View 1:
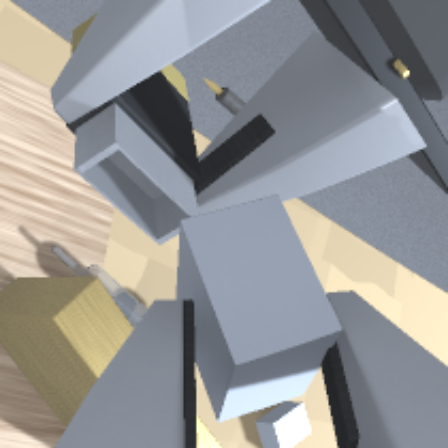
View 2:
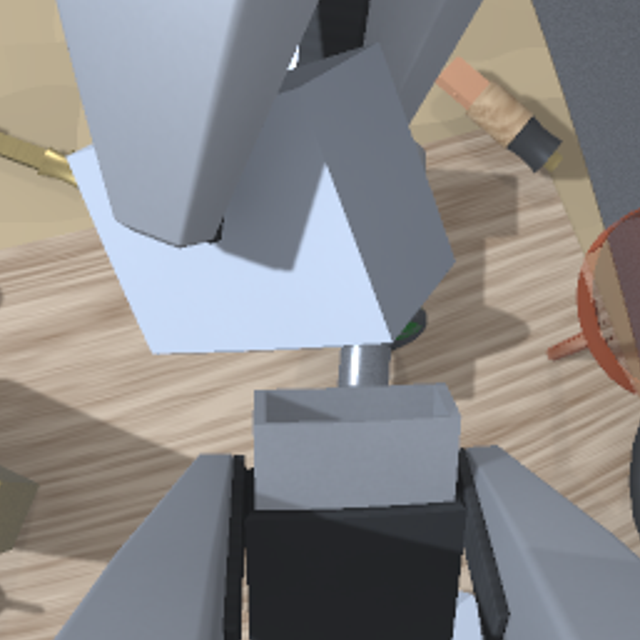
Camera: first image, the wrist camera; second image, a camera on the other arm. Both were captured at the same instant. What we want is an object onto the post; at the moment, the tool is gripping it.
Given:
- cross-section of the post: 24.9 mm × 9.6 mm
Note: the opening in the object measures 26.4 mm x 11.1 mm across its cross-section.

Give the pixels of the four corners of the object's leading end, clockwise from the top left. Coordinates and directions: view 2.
(153, 355), (231, 291), (456, 263), (393, 345)
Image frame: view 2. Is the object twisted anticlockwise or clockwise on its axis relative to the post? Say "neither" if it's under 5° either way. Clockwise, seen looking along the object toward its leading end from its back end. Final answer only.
Clockwise
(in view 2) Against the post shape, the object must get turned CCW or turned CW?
CCW
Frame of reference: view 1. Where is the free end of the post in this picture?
(138, 197)
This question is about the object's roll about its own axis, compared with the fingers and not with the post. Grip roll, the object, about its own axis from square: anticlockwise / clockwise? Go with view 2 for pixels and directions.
Clockwise
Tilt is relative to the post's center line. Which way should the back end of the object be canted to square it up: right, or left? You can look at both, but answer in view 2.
It should be canted right.
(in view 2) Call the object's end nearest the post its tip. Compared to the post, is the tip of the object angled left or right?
Right.
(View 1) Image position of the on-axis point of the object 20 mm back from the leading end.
(265, 360)
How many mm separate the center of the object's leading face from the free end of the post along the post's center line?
16.3 mm
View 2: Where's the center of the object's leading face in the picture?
(298, 314)
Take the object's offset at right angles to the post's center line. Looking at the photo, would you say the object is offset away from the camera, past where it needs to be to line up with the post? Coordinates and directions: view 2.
No
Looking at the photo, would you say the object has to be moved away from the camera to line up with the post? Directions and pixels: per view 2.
Yes
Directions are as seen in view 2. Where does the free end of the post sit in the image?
(354, 404)
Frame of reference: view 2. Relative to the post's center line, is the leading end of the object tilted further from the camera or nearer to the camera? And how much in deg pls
Further, 2°
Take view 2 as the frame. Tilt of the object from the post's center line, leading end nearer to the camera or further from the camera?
Further
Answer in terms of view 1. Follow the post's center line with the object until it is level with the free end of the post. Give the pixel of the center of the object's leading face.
(209, 191)
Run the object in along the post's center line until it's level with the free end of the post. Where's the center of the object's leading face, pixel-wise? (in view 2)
(299, 448)
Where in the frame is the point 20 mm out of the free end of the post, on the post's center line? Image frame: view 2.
(356, 250)
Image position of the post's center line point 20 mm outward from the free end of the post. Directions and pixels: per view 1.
(144, 278)
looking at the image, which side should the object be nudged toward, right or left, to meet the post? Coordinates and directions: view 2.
right
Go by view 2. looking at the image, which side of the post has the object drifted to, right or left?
left
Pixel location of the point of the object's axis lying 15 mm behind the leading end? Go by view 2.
(246, 183)
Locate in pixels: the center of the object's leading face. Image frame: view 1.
(221, 254)
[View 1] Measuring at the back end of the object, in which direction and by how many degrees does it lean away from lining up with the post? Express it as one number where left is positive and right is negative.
-11°
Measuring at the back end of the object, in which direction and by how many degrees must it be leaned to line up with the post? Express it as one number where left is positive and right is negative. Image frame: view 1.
+11°
